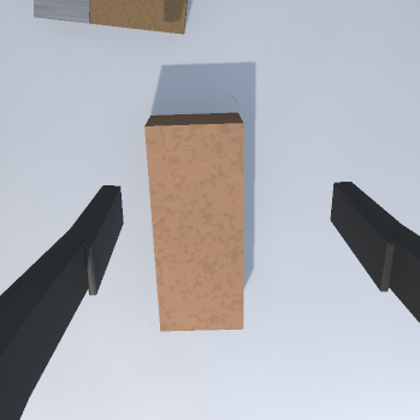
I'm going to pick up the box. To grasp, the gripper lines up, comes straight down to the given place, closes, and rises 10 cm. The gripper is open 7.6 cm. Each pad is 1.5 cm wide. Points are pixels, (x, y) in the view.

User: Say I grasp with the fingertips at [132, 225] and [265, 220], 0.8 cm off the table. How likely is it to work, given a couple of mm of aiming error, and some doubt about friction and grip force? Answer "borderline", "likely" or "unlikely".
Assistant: likely
